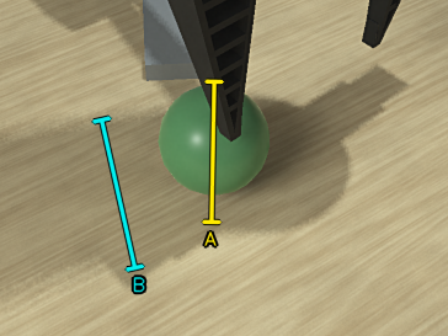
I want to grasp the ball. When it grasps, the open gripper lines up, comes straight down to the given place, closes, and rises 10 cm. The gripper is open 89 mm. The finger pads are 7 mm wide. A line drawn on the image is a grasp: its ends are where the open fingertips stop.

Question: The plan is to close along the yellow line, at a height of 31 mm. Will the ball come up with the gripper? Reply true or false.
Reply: true
